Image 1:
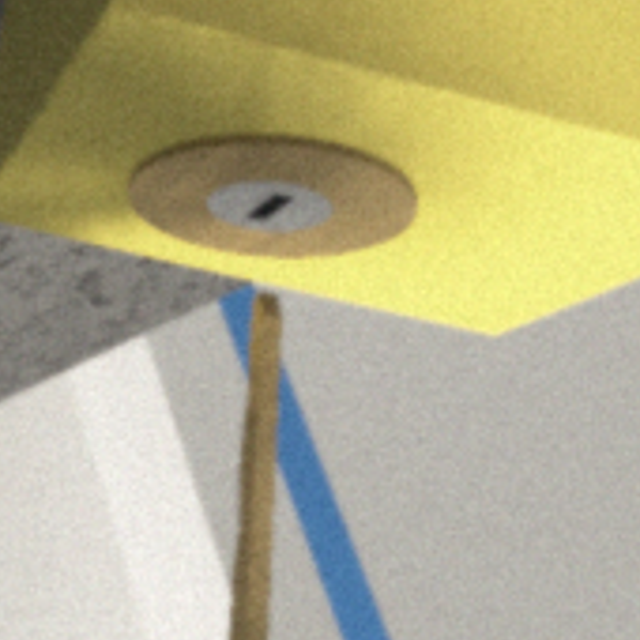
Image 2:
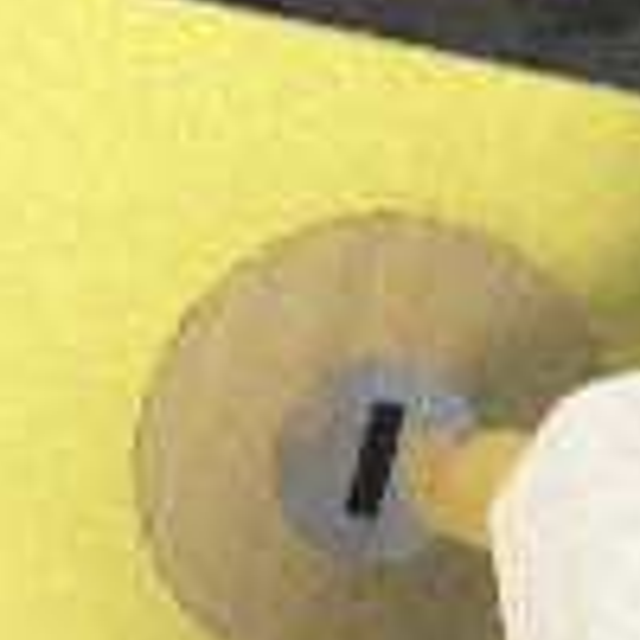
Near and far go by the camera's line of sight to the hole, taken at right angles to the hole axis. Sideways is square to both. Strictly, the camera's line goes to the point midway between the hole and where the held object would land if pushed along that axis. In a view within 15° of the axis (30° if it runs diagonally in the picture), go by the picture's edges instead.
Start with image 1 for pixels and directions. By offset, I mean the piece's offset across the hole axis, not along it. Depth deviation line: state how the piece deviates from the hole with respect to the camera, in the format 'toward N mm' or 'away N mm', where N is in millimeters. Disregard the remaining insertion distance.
away 1.4 mm
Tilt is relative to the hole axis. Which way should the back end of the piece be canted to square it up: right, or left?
It should be canted right.
